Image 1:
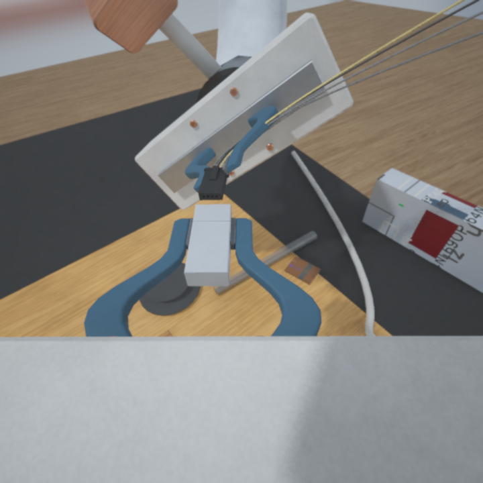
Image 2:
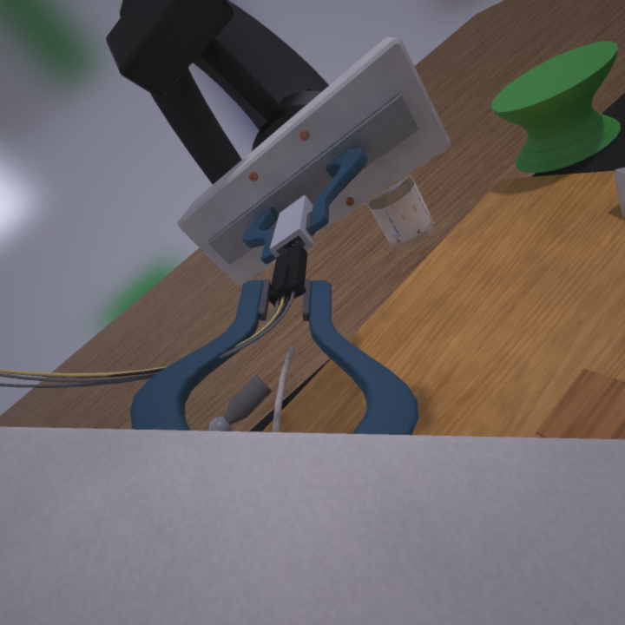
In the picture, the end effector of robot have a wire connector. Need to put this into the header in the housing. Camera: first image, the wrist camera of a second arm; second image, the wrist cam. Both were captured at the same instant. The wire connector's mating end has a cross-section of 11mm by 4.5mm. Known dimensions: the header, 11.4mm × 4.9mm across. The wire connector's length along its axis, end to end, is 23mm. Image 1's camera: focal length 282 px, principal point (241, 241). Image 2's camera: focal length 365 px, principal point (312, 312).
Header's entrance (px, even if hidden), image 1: (214, 212)
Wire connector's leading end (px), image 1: (210, 196)
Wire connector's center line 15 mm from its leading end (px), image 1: (214, 179)
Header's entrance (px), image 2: (291, 247)
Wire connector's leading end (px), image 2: (292, 254)
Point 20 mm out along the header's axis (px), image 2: (286, 274)
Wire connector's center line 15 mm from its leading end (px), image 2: (288, 280)
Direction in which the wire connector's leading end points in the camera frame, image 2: [0.05, -0.70, 0.71]
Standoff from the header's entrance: 10 mm
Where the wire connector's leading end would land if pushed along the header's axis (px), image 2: (294, 242)
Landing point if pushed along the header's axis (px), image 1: (208, 210)

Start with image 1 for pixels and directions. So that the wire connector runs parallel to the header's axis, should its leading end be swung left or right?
Right

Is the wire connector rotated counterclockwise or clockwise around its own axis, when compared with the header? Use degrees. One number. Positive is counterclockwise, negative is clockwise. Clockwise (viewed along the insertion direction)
-4

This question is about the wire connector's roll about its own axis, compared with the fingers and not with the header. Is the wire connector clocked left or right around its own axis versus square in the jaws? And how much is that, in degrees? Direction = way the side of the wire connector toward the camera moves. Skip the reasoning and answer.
32° right

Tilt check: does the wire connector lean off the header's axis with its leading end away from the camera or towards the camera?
Towards

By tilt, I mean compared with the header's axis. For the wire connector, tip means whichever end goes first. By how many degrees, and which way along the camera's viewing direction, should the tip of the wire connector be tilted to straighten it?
4° away from the camera

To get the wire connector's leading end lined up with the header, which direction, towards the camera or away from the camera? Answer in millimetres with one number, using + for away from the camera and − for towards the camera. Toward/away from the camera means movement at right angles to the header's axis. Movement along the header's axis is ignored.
+1

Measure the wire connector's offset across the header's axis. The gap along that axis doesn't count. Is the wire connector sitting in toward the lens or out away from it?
in

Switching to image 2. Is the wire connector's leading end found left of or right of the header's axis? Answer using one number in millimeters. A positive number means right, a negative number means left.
+1

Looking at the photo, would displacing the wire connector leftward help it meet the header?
Yes

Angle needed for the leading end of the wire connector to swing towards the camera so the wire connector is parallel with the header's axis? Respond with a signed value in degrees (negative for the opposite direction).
-6

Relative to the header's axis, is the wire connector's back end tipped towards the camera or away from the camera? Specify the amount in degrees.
6° away
